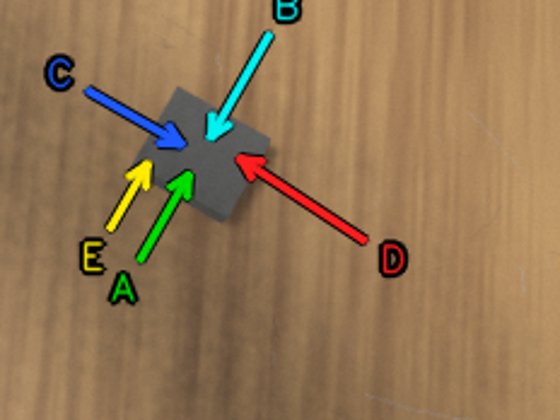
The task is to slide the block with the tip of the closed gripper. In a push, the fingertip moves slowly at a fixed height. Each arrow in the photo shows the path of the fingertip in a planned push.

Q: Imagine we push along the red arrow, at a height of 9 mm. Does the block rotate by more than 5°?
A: Yes.
